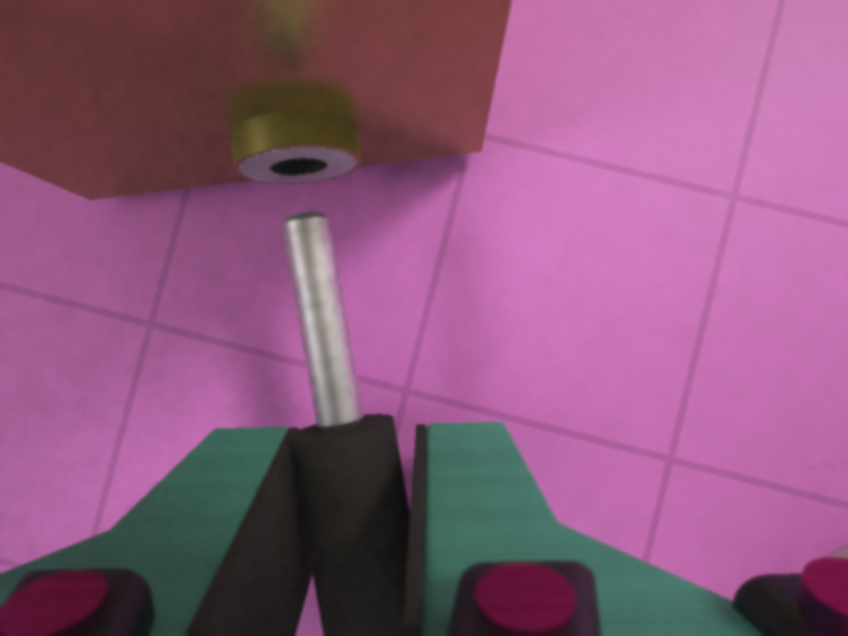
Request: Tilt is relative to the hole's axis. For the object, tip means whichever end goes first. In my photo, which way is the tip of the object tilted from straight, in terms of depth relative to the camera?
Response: Toward the camera

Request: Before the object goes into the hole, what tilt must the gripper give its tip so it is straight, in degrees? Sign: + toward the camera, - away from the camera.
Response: -5°

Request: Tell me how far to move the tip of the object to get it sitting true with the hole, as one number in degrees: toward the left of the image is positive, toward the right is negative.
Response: -4°

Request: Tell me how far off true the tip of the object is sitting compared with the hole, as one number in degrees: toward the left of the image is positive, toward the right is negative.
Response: 4°

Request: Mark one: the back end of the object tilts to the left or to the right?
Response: right
